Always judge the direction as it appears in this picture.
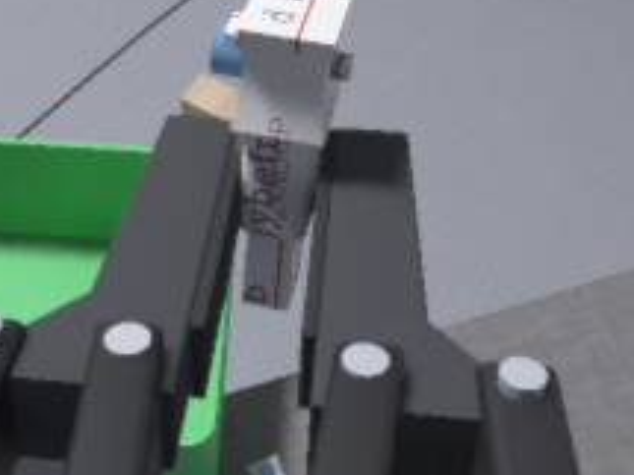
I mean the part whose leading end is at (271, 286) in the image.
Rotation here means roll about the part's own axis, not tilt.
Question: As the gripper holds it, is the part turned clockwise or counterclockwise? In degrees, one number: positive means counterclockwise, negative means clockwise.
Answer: -6
